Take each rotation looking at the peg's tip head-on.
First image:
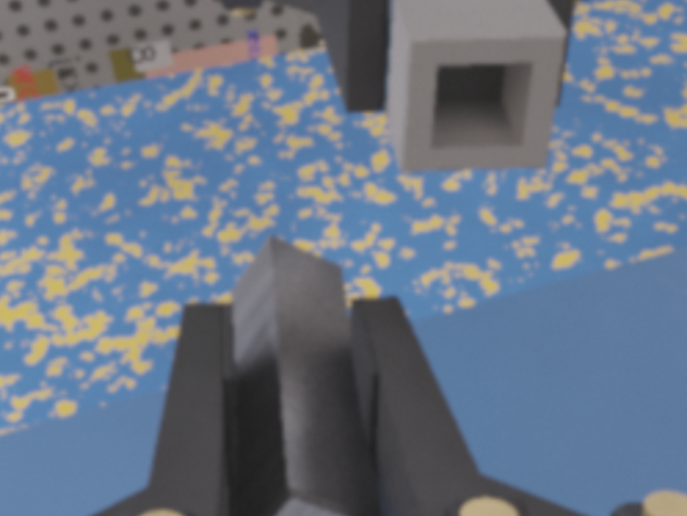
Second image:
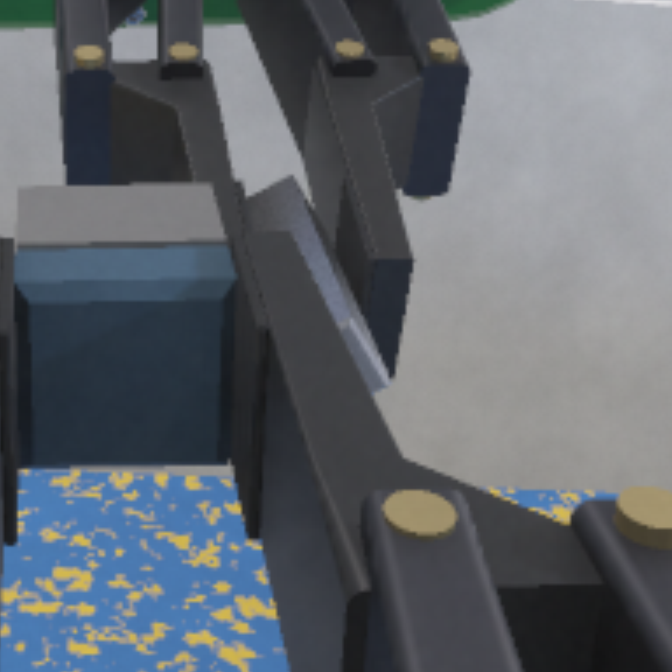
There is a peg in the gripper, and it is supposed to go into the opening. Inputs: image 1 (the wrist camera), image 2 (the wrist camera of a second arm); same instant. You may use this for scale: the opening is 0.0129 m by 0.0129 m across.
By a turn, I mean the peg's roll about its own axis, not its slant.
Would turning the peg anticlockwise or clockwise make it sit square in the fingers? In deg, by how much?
30° clockwise
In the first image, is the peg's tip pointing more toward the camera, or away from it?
away
